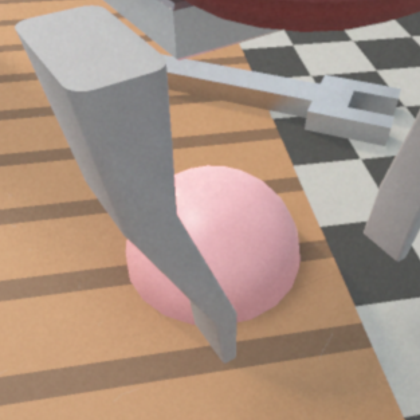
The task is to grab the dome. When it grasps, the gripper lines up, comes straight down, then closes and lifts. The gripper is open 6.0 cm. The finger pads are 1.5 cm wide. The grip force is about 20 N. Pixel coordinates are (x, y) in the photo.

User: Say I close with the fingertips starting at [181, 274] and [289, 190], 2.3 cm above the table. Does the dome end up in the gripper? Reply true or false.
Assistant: false
